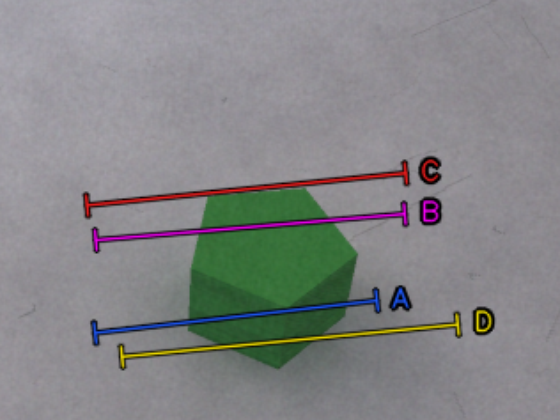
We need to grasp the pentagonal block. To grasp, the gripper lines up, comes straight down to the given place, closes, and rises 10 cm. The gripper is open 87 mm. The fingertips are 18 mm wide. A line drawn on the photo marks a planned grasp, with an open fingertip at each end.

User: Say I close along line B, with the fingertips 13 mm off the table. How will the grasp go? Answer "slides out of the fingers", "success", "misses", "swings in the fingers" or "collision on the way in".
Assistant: success
